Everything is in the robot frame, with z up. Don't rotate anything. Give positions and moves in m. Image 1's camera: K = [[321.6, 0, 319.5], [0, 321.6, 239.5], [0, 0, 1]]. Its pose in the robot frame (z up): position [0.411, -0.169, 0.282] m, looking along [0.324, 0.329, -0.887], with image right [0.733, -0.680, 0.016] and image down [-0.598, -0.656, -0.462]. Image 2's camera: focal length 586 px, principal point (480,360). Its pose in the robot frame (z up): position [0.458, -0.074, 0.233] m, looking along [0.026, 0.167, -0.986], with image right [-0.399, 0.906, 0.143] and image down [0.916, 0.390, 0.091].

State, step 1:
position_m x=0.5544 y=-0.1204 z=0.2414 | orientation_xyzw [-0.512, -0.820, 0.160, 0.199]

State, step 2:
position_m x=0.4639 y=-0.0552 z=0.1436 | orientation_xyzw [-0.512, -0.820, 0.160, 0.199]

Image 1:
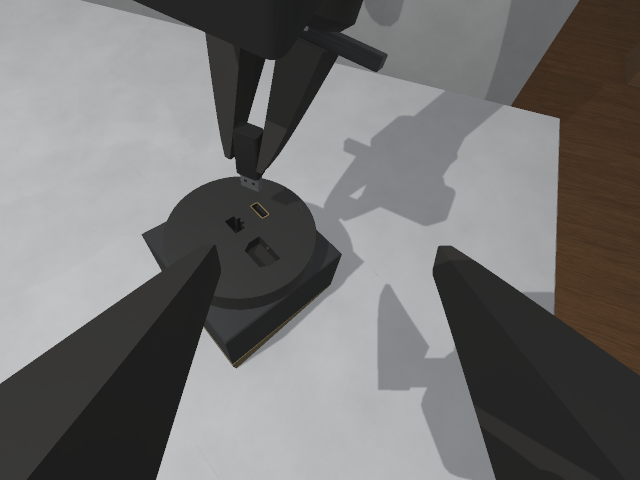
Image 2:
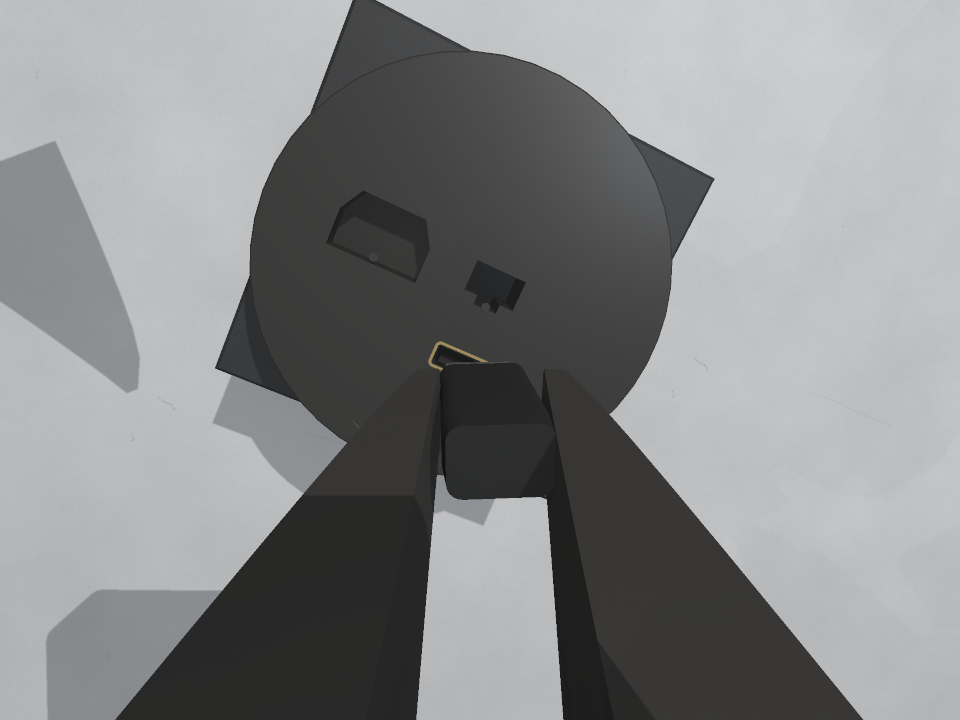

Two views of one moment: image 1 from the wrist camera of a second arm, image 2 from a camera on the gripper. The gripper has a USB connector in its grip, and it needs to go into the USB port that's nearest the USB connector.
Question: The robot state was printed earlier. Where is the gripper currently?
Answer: x=0.4639 y=-0.0552 z=0.1436
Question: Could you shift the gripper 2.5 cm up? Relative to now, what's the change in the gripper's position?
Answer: x=0.0000 y=0.0000 z=0.0250
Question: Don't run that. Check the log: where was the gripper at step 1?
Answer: x=0.5544 y=-0.1204 z=0.2414
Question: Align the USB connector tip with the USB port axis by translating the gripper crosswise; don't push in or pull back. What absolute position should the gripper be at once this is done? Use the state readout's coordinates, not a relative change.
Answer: x=0.4693 y=-0.0553 z=0.1427
